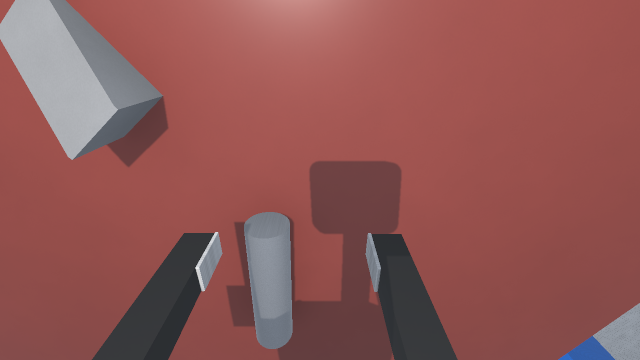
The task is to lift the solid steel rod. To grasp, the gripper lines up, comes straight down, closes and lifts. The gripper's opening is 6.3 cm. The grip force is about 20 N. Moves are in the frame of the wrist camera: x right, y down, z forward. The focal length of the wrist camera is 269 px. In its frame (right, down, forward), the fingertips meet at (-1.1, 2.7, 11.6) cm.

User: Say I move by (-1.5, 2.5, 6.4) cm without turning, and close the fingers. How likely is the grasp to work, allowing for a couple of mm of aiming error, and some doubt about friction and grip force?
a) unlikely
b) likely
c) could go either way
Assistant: b
